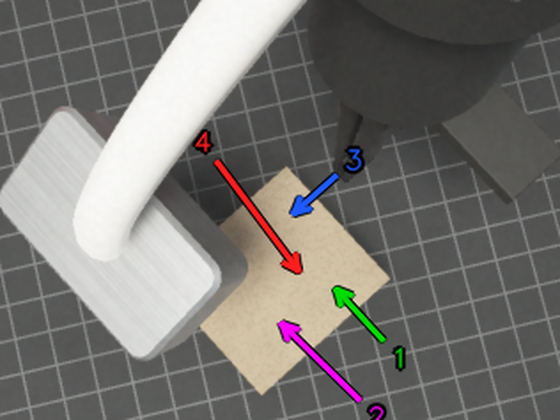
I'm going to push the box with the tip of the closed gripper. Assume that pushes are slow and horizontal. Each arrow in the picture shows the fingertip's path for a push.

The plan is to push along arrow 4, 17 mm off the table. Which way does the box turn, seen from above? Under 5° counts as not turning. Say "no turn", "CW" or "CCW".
CW

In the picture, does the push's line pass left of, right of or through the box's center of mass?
Right of it

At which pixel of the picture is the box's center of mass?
(273, 284)

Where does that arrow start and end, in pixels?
From (217, 162) to (298, 270)
